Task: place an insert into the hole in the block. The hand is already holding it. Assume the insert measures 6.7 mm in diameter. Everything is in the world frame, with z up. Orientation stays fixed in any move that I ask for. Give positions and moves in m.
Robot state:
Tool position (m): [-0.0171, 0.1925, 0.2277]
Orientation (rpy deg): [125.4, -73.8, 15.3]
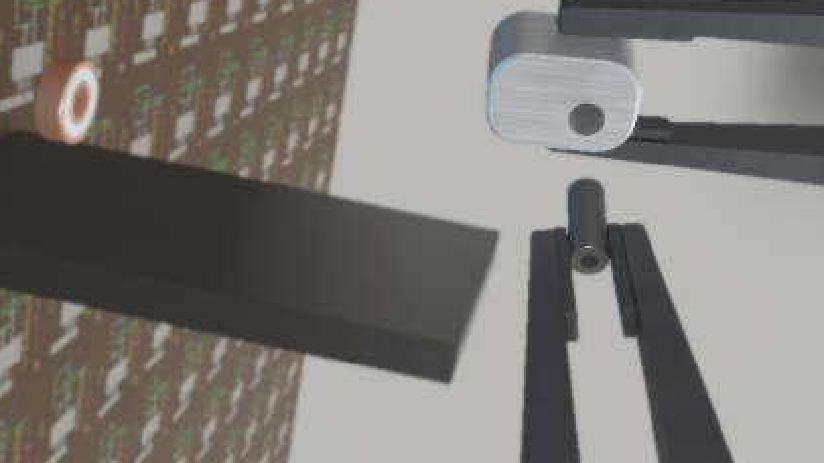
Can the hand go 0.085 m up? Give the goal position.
[-0.0171, 0.1925, 0.3127]
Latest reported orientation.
[125.4, -73.8, 15.3]
